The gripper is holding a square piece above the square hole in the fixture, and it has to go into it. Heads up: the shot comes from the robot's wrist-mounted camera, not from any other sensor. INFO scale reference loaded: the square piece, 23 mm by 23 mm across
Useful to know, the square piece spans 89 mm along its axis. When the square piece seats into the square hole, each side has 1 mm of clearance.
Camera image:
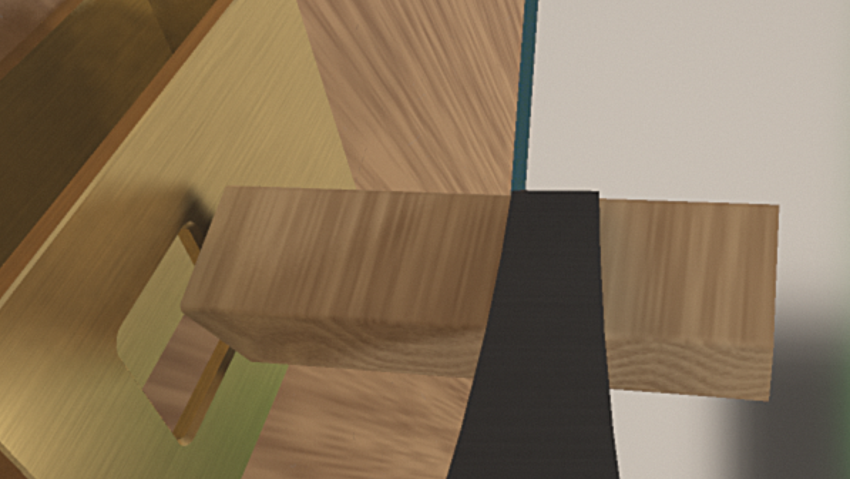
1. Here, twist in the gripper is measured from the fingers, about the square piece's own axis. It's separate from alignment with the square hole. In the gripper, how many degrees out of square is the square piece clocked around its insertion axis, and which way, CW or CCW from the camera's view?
24° CCW
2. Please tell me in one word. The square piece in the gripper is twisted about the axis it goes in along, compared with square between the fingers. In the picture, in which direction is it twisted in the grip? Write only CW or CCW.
CCW
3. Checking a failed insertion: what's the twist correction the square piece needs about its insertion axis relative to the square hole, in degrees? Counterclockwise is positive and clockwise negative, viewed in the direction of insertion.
-18°
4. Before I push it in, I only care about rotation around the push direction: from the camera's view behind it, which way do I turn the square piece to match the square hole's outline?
Clockwise
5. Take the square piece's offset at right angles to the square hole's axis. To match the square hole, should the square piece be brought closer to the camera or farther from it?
Closer
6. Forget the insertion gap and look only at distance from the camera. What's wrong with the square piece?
Too far from the camera.
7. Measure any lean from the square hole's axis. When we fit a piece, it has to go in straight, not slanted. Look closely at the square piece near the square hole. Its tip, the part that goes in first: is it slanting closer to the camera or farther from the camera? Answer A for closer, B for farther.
B
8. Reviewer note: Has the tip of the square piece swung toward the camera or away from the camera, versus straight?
The tip has swung 6° away from the camera.
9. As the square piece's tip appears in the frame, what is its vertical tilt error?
Tip tilted up
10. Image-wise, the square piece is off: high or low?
High
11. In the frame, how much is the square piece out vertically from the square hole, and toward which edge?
10 mm, toward the top edge
